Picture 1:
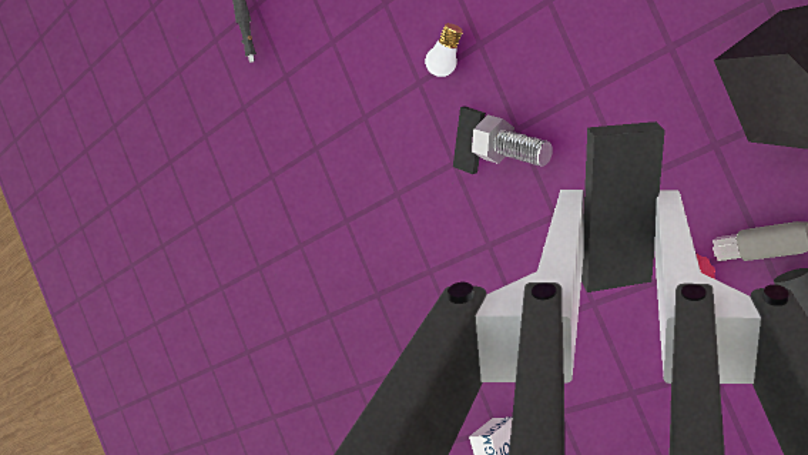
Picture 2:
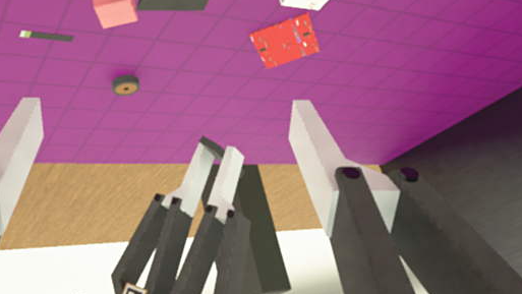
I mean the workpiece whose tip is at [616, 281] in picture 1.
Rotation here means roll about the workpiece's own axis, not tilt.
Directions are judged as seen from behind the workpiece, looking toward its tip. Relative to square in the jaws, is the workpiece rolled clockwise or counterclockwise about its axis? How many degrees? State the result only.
counterclockwise, 20°
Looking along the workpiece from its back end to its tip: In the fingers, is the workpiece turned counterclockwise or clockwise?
counterclockwise
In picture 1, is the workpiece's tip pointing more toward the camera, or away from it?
away
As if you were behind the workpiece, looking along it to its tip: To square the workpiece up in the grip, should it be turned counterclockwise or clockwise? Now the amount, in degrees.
clockwise, 20°
